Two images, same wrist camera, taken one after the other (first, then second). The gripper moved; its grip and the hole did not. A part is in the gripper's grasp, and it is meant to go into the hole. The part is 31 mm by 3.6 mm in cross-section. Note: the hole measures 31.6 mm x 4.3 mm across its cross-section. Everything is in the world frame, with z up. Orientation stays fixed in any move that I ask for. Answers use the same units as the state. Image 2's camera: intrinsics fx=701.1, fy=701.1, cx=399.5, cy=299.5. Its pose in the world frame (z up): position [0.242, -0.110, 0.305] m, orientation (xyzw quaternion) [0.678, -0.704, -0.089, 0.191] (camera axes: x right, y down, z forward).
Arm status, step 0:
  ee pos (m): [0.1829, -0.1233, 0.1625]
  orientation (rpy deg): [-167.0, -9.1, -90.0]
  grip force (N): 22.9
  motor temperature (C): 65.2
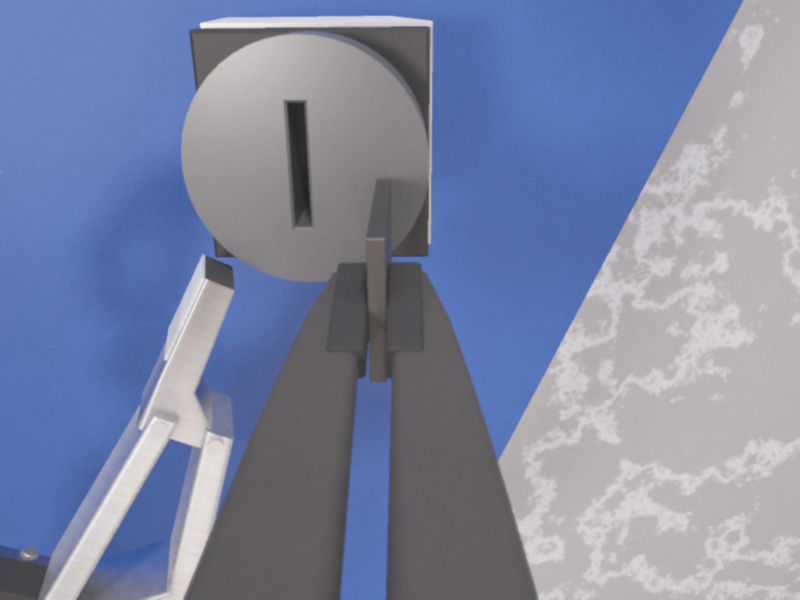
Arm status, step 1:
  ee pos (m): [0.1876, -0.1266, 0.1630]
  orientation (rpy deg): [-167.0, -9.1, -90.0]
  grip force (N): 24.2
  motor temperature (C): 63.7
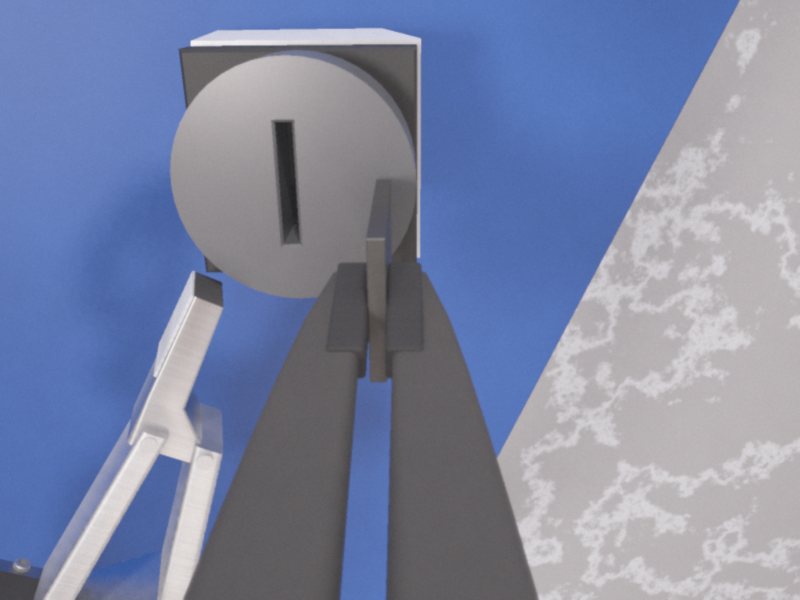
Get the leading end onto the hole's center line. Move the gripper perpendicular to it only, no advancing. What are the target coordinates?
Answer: [0.2012, -0.1024, 0.1591]
